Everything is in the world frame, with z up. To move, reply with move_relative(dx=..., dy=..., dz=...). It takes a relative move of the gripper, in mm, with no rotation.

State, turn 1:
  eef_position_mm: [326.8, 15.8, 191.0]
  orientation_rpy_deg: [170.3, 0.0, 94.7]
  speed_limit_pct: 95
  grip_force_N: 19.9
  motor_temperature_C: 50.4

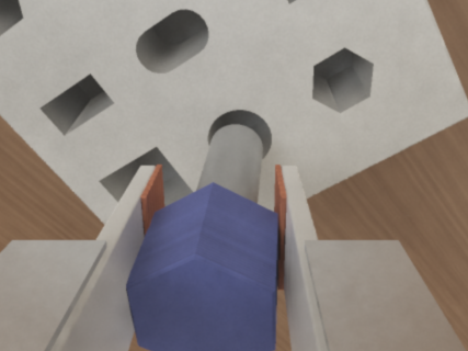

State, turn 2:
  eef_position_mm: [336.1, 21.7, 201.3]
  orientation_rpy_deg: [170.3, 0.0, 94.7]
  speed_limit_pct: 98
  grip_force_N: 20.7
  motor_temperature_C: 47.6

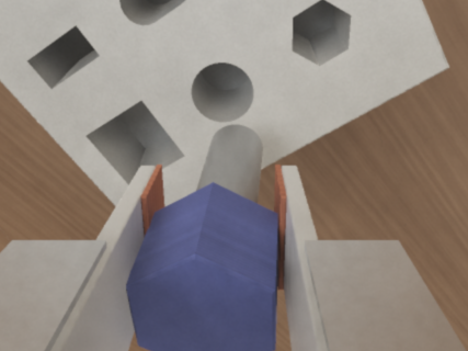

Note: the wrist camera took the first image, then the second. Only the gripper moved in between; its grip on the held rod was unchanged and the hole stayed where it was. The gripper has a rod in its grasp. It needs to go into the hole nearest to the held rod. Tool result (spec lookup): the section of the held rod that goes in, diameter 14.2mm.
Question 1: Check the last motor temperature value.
47.6 C

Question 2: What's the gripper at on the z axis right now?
201.3 mm

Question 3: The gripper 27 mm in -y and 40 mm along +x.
move_relative(dx=40.0, dy=-27.0, dz=0.0)
